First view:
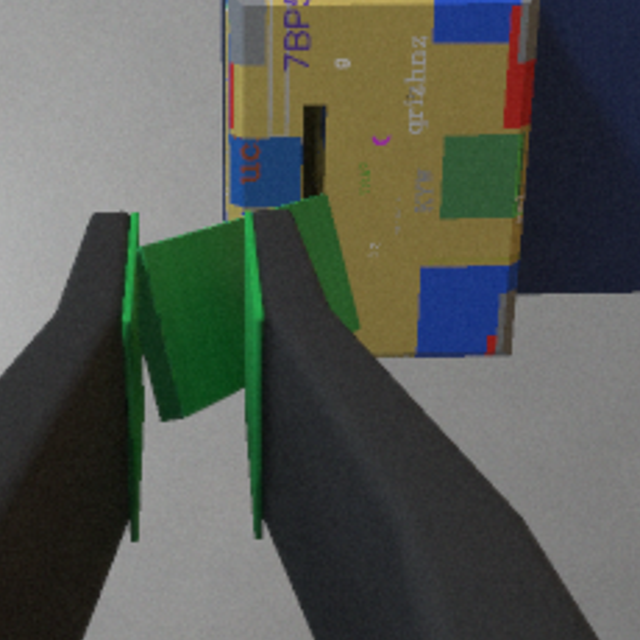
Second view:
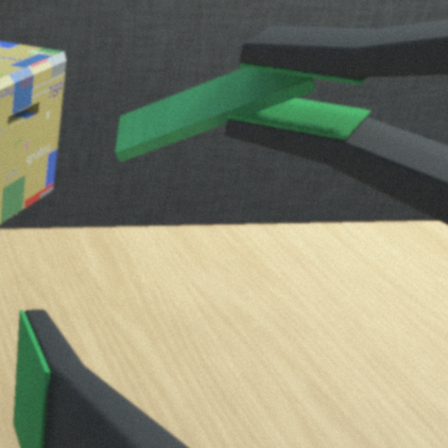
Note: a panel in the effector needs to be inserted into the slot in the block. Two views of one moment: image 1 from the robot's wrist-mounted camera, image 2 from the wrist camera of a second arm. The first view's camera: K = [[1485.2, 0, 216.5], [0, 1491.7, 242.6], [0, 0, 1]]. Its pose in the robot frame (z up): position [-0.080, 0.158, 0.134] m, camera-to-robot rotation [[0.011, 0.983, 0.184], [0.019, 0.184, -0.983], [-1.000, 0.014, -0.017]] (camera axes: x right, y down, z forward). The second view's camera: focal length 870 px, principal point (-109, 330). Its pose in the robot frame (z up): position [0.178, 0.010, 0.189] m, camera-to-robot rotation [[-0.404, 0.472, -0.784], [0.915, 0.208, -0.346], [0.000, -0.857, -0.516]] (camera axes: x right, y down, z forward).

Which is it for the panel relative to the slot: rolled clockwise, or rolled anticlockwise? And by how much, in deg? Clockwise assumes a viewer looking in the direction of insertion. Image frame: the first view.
19° anticlockwise
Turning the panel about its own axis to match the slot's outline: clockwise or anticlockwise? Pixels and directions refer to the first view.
clockwise
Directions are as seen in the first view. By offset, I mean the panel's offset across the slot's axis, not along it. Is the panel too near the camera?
No
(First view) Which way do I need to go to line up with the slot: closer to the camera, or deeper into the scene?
Closer to the camera.
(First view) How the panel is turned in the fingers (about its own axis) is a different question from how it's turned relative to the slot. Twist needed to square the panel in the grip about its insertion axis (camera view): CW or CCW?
CW
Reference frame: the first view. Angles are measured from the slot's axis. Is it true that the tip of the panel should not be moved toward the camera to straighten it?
No
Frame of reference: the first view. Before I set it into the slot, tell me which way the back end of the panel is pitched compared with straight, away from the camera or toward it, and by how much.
Toward the camera by 21°
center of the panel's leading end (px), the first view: (334, 263)
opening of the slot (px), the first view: (313, 163)
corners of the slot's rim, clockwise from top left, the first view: (303, 104), (326, 104), (323, 220), (301, 221)
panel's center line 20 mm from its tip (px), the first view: (264, 290)
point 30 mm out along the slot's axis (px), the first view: (333, 248)
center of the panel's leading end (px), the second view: (119, 138)
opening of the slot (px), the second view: (23, 114)
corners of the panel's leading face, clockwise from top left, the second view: (119, 116), (124, 125), (119, 162), (115, 152)
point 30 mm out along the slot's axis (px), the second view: (126, 136)
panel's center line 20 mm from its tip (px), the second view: (197, 109)
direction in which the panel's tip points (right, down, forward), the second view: [-0.81, 0.24, 0.53]
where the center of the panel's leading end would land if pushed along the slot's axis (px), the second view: (19, 117)
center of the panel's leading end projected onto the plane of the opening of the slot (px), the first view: (315, 179)
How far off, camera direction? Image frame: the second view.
2 mm too close to the camera.
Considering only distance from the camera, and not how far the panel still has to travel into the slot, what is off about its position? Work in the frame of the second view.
It is too close to the camera
